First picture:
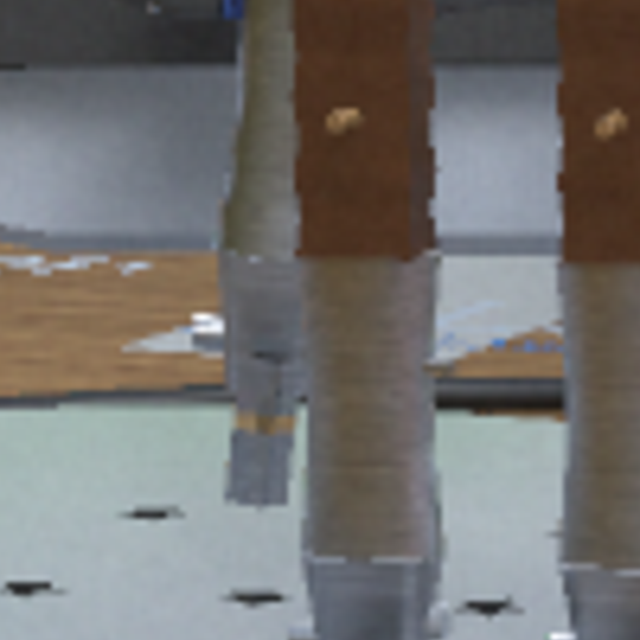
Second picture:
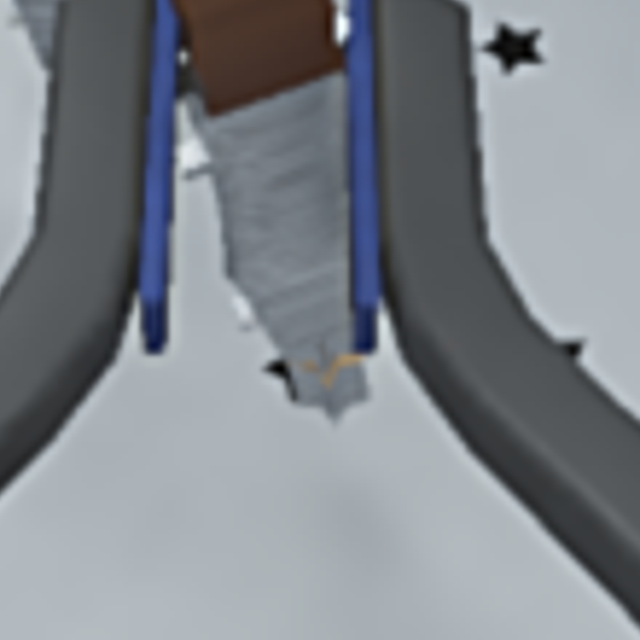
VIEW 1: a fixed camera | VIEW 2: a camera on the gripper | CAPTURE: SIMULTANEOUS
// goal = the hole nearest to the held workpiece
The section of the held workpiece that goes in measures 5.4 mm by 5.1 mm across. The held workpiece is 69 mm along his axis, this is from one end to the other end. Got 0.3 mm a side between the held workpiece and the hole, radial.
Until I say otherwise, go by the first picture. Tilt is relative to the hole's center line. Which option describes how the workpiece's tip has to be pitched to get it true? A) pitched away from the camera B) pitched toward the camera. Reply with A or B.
A
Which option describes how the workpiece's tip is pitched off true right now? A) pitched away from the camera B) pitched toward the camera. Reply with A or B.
B
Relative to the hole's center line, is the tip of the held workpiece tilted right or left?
left
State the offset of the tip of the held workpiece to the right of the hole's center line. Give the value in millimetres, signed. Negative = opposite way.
0.0
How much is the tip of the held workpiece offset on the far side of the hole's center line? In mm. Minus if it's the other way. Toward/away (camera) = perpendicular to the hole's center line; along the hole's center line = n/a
+6.7
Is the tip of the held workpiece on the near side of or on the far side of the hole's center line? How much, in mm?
6.7 mm to the far side
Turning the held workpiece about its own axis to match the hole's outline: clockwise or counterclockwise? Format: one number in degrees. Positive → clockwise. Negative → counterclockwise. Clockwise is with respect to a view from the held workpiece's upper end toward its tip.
+18.2
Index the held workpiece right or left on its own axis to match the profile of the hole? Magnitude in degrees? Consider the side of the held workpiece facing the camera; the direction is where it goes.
18.2° left
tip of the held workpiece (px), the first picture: (252, 502)
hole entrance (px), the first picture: (254, 598)
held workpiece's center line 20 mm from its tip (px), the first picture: (278, 265)
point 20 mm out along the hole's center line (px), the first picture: (249, 357)
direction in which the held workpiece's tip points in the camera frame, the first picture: [-0.12, 0.99, 0.10]
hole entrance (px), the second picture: (304, 367)
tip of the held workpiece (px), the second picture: (334, 393)
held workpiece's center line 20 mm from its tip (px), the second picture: (304, 252)
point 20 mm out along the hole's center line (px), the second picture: (304, 214)
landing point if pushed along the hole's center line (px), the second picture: (333, 440)
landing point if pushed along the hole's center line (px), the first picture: (254, 580)
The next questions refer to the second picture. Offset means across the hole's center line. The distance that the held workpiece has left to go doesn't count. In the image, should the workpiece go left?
Yes
